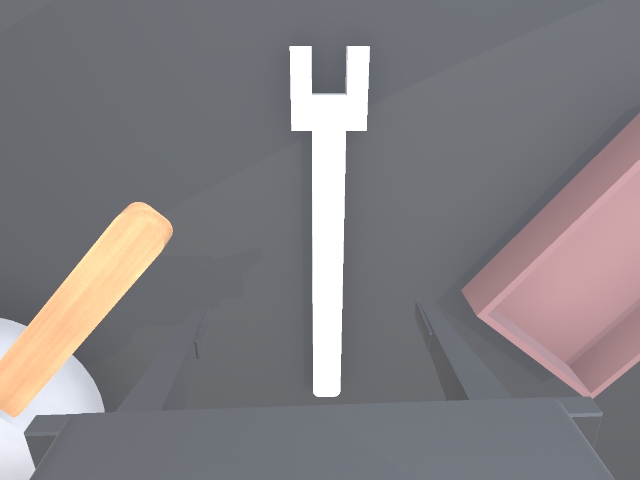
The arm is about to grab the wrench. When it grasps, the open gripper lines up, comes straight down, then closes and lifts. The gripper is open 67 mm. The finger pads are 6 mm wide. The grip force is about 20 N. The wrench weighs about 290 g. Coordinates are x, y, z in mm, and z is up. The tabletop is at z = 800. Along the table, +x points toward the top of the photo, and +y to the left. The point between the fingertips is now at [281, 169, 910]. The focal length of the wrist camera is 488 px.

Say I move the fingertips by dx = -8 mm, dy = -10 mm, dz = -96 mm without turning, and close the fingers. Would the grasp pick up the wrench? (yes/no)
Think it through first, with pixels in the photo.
Open fingertips: [264, 229] and [393, 226]
Their height above the table: 14 mm
Way in: clear.
Between the pads: nothing. They close 4 mm short of it.
Answer: no
